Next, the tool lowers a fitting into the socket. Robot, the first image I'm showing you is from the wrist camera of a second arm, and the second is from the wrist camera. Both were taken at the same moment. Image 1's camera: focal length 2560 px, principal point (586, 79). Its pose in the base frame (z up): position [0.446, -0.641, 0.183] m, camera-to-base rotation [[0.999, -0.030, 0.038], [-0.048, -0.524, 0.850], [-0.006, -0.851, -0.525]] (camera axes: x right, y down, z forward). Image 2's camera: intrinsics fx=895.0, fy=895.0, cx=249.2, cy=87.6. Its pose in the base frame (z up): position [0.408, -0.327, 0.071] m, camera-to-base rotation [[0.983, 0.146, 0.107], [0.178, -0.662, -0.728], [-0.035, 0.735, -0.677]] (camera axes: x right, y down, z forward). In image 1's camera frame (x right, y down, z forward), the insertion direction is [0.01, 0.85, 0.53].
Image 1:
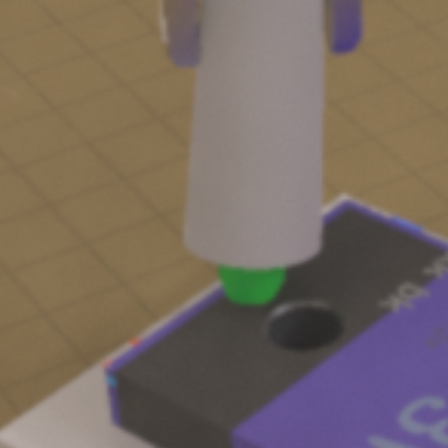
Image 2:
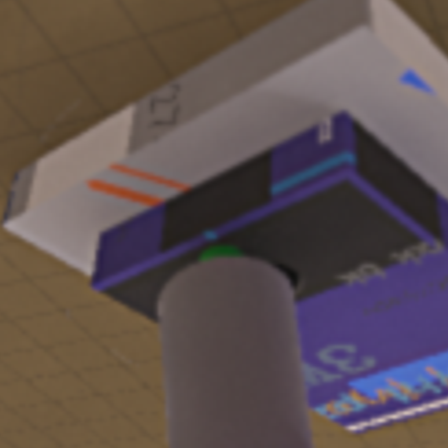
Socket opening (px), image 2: (266, 282)
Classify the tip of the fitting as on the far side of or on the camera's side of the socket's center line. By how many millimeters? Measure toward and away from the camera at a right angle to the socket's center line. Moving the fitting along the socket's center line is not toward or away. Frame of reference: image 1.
5.5 mm to the far side
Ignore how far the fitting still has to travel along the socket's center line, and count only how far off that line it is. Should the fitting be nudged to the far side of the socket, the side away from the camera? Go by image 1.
No
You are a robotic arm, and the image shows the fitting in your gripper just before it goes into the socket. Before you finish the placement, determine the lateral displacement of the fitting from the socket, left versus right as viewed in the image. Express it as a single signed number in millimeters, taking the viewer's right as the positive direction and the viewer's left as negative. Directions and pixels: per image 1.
-5.5 mm
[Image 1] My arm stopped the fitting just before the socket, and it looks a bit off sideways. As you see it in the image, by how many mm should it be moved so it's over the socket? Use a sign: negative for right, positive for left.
-5.5 mm
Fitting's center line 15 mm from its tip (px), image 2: (233, 370)
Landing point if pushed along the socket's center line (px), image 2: (222, 255)
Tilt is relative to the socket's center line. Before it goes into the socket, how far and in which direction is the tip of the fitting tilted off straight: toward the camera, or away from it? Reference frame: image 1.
12.0° toward the camera
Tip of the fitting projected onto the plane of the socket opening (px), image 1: (250, 300)
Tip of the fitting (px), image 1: (250, 294)
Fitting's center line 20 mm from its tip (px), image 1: (257, 122)
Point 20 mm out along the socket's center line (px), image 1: (292, 170)
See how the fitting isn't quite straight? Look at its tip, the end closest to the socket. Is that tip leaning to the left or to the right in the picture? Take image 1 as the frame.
Left
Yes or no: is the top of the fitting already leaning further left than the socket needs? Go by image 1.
no
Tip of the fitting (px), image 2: (221, 260)
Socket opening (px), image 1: (304, 325)
